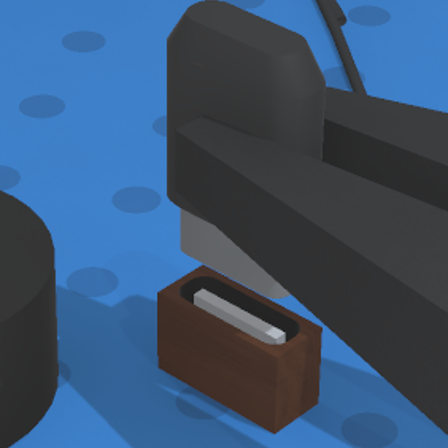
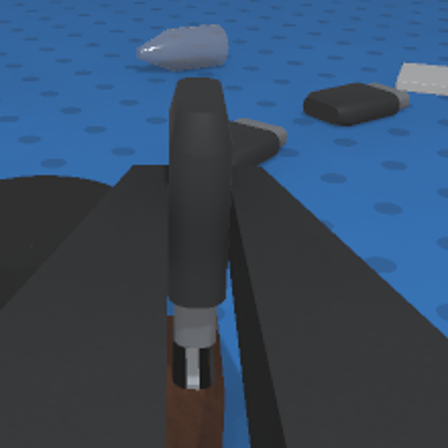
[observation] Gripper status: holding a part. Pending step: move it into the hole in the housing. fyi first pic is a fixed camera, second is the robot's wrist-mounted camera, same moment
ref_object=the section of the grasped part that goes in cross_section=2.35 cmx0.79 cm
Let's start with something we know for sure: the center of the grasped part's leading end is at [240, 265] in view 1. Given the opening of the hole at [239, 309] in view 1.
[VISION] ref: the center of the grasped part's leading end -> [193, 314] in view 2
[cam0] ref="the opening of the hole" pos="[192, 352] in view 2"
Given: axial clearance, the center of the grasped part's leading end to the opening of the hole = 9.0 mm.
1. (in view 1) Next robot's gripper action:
It's lined up and straight, so push it straight in.
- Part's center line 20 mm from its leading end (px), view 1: [242, 165]
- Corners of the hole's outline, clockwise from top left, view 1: [171, 292], [203, 271], [308, 327], [276, 349]
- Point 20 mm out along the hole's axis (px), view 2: [195, 265]
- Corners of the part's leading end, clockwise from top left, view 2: [173, 283], [210, 284], [216, 349], [173, 348]
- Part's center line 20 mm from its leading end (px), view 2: [196, 223]
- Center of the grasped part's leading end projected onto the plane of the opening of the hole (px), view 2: [192, 352]
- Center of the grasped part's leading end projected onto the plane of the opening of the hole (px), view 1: [239, 309]
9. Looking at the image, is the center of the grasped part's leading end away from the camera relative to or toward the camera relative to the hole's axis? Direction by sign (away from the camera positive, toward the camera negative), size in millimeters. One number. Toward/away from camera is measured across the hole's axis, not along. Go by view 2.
0
